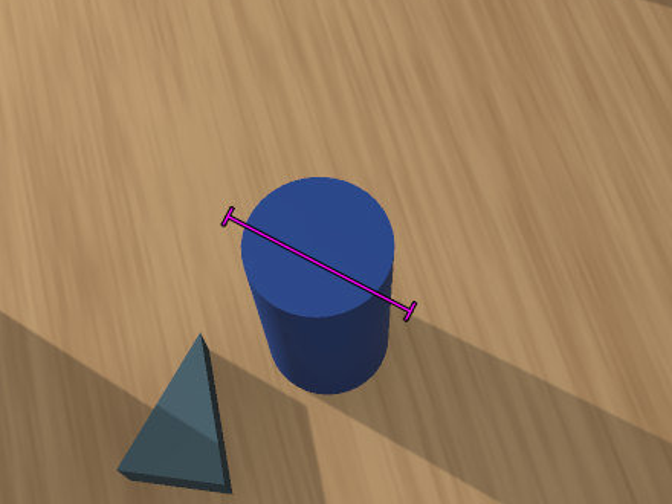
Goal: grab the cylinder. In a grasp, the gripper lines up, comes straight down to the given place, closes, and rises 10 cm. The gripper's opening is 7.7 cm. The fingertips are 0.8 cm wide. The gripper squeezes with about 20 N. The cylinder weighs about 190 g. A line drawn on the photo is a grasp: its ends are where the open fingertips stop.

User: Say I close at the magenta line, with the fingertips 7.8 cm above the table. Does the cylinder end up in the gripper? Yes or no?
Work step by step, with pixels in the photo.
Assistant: Open fingertips: (227, 216) and (410, 311)
Way in: clear.
The fingers overlap it by 2.0 cm from their tips.
Width at the pads: 5.2 cm
Once gripped, the pads press on it head-on.
Weight: about 190 g
Center of mass: (323, 296), 0.1 cm horizontally from the middle of where it's gripped
The pads can hold that.
Answer: Yes
